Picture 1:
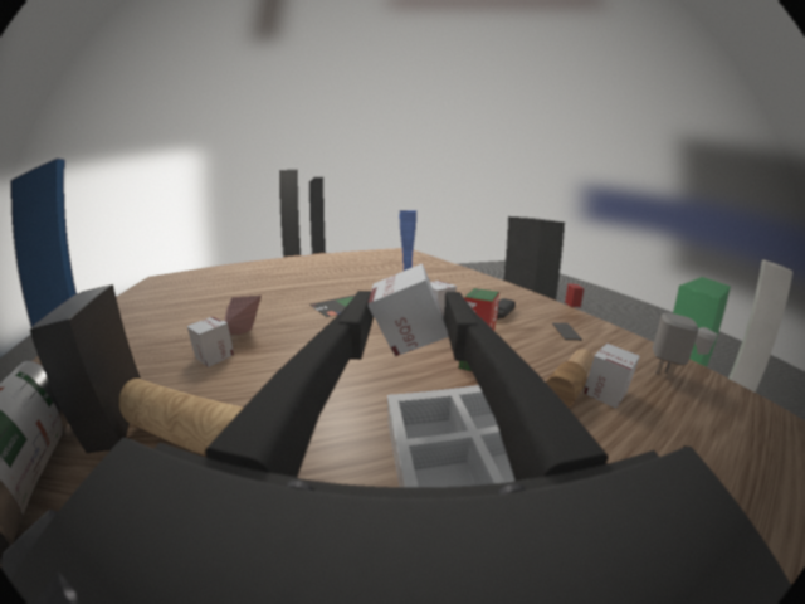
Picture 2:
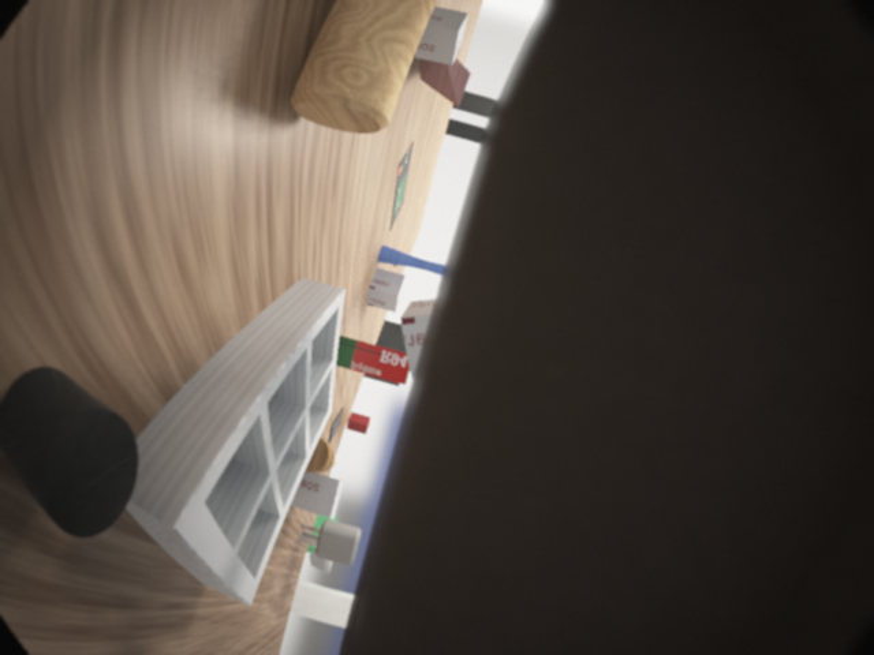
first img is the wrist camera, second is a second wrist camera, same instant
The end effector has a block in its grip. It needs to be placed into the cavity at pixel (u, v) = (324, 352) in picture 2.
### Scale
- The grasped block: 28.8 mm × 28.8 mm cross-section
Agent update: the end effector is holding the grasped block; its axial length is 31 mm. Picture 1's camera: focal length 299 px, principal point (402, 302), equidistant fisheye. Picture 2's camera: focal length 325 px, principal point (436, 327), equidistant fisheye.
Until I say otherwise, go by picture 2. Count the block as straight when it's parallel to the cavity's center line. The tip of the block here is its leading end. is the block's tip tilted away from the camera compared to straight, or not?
yes
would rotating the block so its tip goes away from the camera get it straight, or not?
no
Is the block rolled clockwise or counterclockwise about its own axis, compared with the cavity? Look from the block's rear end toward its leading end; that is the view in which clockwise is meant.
Clockwise
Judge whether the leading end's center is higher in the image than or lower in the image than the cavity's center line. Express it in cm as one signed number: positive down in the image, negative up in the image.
-1.64
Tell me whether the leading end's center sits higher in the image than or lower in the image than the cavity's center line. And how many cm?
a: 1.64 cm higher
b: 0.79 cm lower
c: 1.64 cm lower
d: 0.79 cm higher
a
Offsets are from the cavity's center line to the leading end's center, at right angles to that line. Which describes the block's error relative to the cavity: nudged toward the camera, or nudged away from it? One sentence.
It's nudged away from the camera.
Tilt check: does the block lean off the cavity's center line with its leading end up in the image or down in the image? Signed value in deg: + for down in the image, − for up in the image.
20
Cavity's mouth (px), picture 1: (431, 415)
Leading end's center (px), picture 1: (420, 333)
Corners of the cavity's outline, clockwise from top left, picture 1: (398, 401), (451, 395), (468, 430), (407, 439)
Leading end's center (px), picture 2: (410, 337)
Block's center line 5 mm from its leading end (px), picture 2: (421, 336)
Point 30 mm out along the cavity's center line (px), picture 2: (393, 371)
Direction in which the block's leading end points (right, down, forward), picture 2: [-0.99, 0.11, 0.12]
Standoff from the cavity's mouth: 3.31 cm
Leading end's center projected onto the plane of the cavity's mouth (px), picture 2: (344, 319)
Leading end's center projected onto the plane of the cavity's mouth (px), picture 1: (418, 385)
